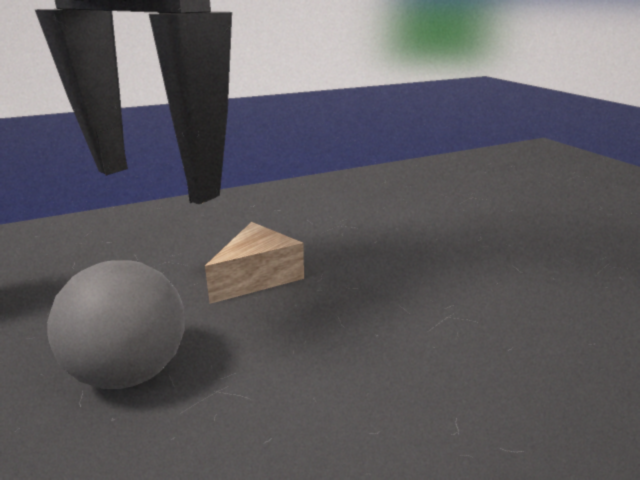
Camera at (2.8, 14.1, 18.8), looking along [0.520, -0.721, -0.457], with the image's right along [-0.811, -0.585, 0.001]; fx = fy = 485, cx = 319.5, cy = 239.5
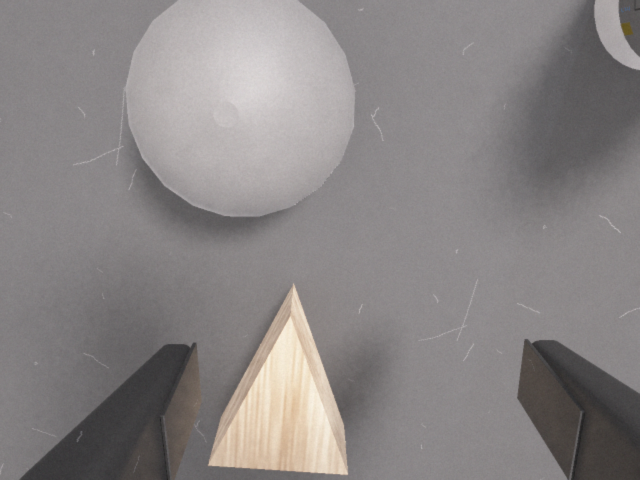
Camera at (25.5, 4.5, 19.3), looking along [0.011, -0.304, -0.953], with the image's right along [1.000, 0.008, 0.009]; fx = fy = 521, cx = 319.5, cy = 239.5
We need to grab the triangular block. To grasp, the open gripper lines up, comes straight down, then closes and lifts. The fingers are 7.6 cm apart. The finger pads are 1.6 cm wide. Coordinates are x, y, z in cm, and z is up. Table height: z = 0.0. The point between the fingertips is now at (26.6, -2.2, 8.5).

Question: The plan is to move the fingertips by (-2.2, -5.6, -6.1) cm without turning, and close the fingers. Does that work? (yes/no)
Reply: yes

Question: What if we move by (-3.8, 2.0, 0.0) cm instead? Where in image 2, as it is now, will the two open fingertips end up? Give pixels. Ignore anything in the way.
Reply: (22, 293) and (362, 290)

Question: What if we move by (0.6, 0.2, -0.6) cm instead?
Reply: (230, 350) and (538, 347)
